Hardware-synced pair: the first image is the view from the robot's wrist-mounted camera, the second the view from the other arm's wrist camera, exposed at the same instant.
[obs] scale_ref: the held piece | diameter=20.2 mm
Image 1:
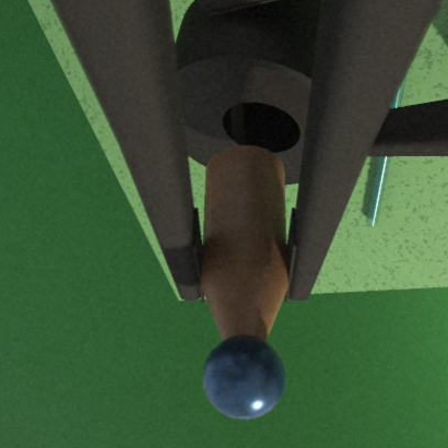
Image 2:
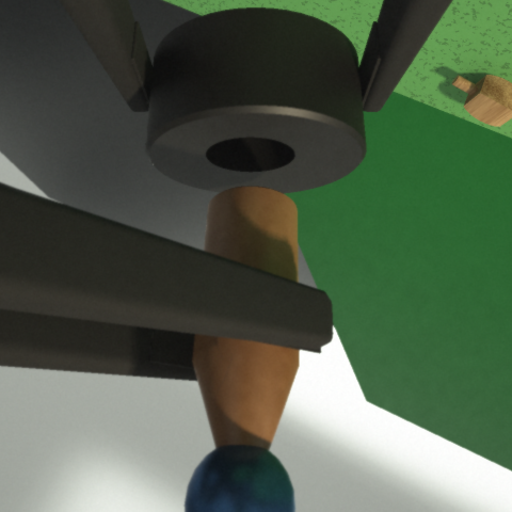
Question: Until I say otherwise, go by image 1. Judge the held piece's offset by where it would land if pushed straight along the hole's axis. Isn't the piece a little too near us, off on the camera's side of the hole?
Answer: No

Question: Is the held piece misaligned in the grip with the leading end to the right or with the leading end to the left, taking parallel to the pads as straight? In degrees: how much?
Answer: 0.0°

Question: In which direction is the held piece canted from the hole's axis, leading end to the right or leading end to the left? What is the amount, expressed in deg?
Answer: left, 10.6°

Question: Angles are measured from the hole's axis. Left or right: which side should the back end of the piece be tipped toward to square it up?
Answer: Left

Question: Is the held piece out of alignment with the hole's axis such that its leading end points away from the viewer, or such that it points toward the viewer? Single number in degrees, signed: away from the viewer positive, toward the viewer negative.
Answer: 9.1

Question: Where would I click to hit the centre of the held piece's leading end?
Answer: (244, 171)

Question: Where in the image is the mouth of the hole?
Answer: (261, 129)

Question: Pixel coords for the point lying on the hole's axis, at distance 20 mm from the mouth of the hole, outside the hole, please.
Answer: (245, 196)

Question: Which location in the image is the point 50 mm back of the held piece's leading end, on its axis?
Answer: (244, 352)

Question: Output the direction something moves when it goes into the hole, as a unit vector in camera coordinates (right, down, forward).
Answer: [0.21, -0.93, 0.29]

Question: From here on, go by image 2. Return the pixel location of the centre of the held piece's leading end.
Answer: (252, 209)

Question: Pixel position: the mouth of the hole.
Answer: (250, 155)

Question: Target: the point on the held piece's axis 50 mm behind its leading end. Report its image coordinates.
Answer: (241, 464)

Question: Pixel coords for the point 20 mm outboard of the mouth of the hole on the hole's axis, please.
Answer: (250, 241)

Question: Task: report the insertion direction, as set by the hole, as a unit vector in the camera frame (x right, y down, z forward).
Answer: [0.00, -0.90, 0.43]

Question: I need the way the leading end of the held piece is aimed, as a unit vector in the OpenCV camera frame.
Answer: [0.03, -0.77, 0.63]

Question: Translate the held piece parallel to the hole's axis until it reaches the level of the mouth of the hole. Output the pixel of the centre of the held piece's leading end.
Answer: (252, 159)

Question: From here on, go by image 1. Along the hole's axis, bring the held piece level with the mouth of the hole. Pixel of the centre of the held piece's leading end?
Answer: (254, 131)

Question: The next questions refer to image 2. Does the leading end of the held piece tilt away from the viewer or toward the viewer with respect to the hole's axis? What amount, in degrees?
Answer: away, 13.8°

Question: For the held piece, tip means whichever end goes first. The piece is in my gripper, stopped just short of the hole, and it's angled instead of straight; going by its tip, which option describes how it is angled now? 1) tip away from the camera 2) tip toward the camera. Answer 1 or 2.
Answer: 1
